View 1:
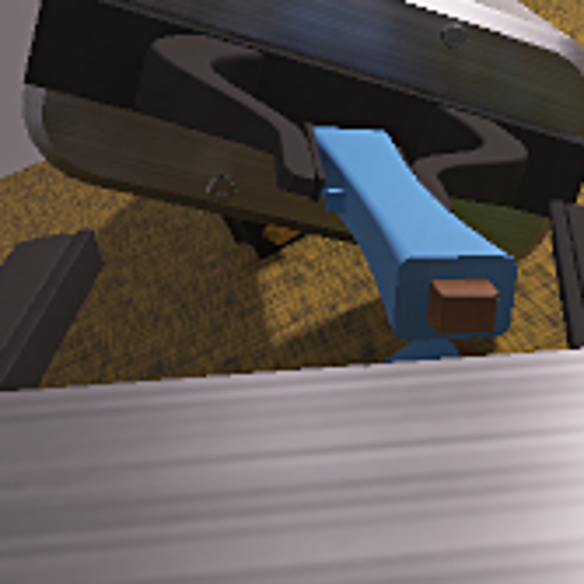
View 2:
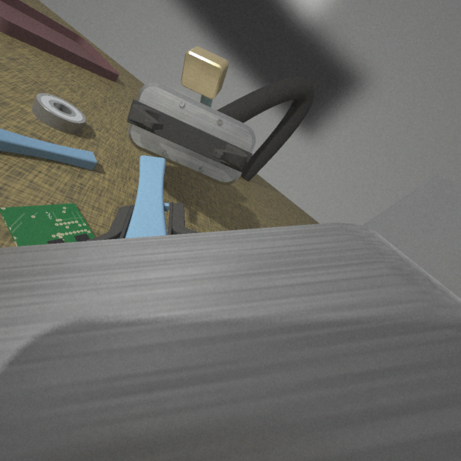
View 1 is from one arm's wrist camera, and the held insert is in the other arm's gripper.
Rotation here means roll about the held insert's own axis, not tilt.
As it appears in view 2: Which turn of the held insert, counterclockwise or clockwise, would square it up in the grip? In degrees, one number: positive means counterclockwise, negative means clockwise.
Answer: +12

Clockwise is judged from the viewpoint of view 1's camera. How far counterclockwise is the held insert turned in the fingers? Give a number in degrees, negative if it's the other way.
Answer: +12
